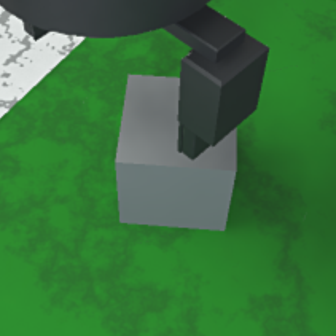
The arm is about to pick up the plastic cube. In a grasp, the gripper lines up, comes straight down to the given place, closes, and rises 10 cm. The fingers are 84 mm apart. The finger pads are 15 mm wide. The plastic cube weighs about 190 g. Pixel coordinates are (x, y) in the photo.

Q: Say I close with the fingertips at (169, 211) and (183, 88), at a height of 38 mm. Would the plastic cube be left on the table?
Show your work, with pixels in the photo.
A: Way in: clear.
The fingers overlap it by 22 mm from their tips.
Width at the pads: 59 mm
Once gripped, the pads press on it head-on.
Weight: about 190 g
Center of mass: (177, 153), 1 mm horizontally from the middle of where it's gripped
The pads can hold that.
Answer: No
